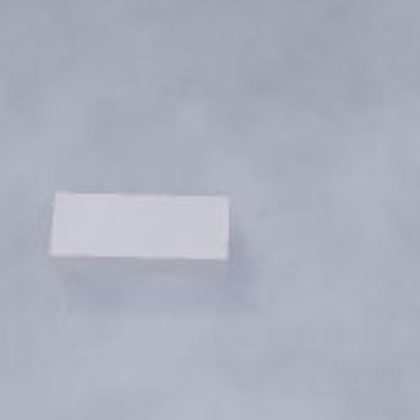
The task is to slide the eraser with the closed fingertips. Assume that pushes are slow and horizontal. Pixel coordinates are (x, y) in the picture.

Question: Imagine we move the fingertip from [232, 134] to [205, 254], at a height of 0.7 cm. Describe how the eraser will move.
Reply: It slides, and turns clockwise by about 40° (seen from above).
